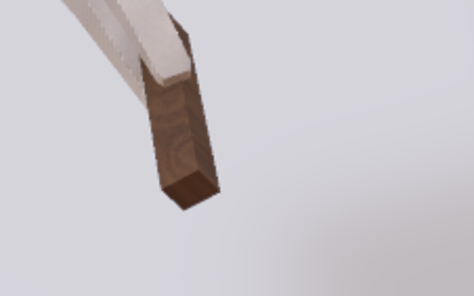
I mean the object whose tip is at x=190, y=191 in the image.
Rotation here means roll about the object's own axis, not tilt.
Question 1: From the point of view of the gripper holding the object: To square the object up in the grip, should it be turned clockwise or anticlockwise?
anticlockwise
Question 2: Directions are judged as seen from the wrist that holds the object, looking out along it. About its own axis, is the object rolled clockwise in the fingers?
yes
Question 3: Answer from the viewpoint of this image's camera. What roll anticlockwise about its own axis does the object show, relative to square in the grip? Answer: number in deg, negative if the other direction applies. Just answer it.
28.0
